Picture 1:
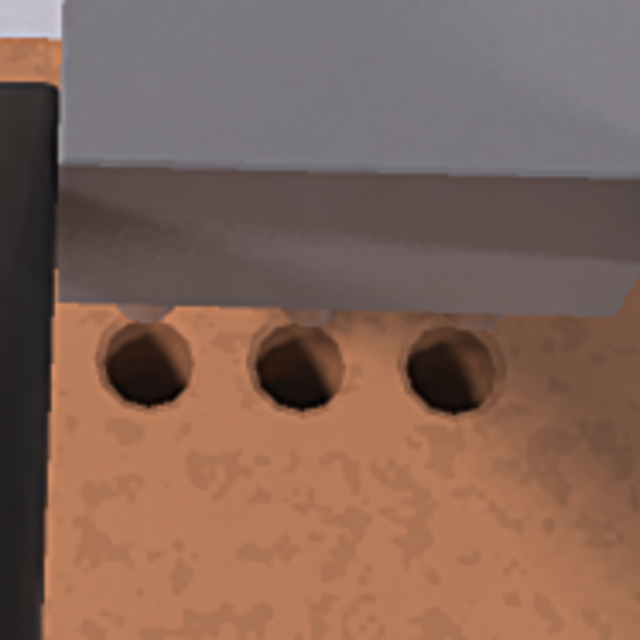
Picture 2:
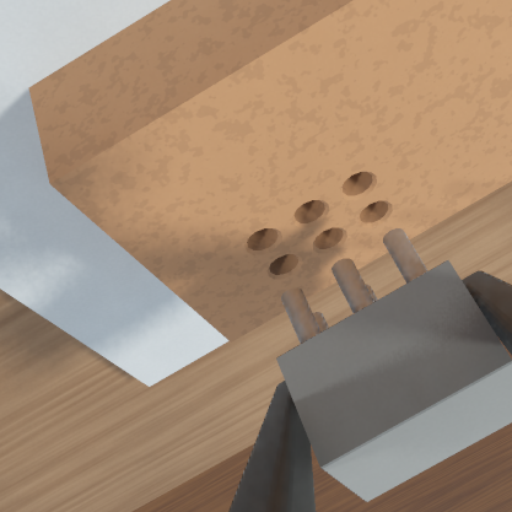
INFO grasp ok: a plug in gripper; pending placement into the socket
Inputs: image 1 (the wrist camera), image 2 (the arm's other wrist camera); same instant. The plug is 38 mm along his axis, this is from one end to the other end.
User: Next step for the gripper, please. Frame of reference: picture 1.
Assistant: It's lined up and straight, so slide it straight in.
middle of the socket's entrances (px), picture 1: [298, 290]
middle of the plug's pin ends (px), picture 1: [306, 219]
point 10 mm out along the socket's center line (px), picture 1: [310, 244]
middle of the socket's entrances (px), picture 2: [320, 227]
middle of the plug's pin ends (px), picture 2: [351, 279]
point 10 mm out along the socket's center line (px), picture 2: [337, 260]
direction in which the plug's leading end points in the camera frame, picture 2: [-0.35, -0.69, 0.64]
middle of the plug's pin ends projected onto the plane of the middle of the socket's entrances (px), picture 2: [323, 224]
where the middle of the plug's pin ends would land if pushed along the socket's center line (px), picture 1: [287, 295]
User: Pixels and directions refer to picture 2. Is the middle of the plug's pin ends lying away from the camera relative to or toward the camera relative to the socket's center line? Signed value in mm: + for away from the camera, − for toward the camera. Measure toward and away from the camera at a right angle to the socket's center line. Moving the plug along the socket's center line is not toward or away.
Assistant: -0.5
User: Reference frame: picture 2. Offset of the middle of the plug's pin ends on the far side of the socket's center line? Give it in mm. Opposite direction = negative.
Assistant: -0.5
